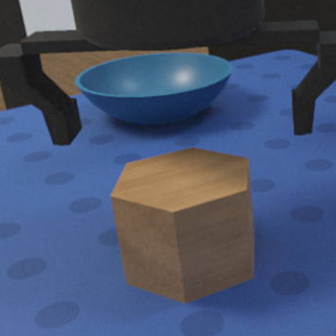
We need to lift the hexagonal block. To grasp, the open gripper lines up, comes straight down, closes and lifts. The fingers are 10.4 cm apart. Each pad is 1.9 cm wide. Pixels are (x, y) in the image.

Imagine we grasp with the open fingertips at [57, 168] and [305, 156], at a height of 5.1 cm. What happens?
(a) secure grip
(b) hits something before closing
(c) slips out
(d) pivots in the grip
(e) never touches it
e
